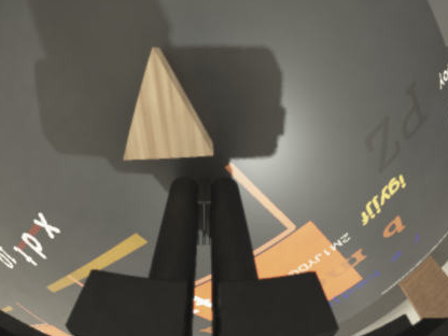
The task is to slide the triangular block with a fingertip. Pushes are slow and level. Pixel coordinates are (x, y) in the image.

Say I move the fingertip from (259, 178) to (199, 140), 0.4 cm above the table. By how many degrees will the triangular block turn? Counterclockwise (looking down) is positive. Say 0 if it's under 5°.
0
